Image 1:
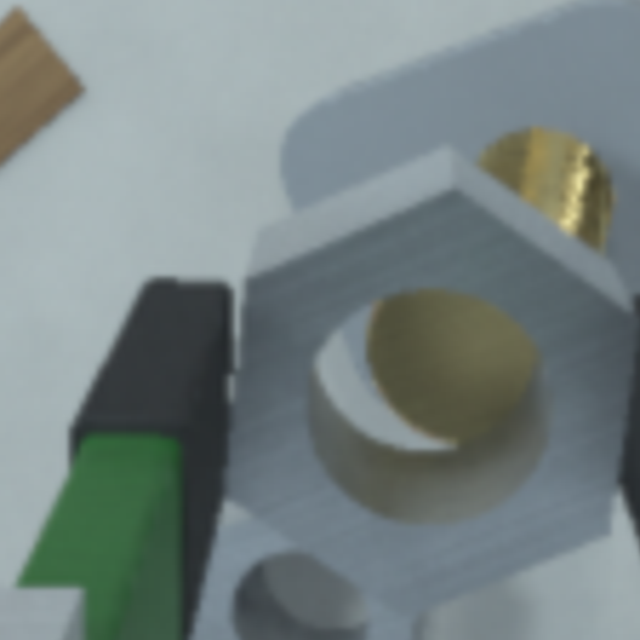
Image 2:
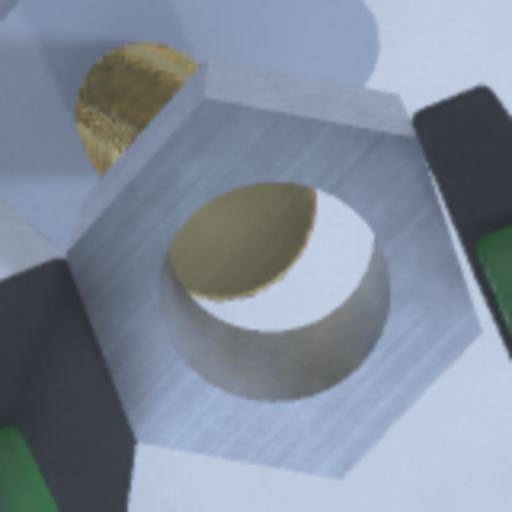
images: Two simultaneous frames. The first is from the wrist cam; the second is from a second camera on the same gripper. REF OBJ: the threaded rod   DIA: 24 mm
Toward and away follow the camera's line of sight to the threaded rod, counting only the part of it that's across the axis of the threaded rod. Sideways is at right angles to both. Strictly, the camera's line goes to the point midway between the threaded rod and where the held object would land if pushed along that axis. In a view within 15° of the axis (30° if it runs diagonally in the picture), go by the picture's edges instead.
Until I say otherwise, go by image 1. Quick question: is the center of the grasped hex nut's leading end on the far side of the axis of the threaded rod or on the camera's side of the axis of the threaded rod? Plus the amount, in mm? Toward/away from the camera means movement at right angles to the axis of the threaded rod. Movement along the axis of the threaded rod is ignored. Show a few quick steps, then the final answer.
Image 1: leading end at [425, 344], threaded rod at [462, 351]
Image 2: leading end at [270, 233], threaded rod at [225, 209]
Let g be the gap along the axis, d the offset away from image 1's camera, and s the offset to the right in image 1
s ≈ -4.1 mm
In image 1 it looks 1.2 mm out along the axis: 0.34 g + 0.94 d + 0.03 s = 1.2
In image 2 it looks 5.5 mm out along the axis: 0.28 g - 0.74 d - 0.62 s = 5.5
Solving: g = 7.3 mm, d = -1.2 mm
Final answer: 1.2 mm to the camera's side
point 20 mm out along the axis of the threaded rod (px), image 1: [432, 411]
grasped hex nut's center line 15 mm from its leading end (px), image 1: [428, 390]
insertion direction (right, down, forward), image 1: [0.20, -0.20, 0.96]
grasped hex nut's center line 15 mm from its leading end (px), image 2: [273, 276]
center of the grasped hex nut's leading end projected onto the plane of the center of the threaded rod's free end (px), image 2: [258, 219]
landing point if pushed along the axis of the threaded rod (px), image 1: [436, 324]
